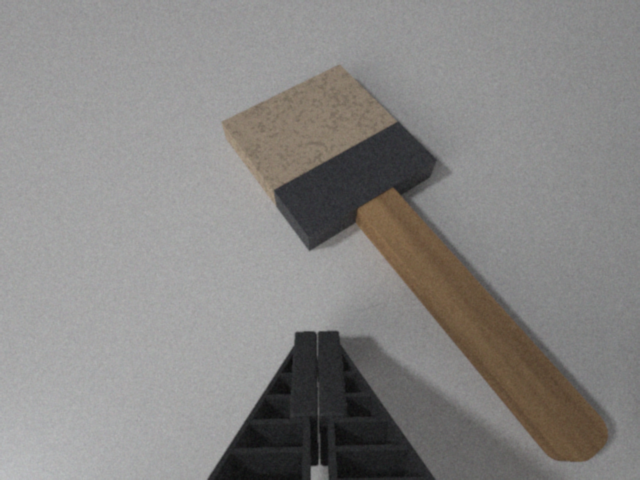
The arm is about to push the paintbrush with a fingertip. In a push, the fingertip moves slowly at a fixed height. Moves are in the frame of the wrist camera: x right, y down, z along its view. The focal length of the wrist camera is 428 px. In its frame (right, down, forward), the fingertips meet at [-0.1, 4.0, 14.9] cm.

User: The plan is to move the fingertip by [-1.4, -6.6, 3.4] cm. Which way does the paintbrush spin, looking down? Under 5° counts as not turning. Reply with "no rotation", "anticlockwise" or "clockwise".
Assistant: clockwise

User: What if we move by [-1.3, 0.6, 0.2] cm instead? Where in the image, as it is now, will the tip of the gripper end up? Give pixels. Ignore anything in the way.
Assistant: [280, 370]

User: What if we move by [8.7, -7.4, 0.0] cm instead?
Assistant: [568, 142]

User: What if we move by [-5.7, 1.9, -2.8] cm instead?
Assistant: [113, 447]

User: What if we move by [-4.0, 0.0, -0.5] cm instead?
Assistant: [197, 357]
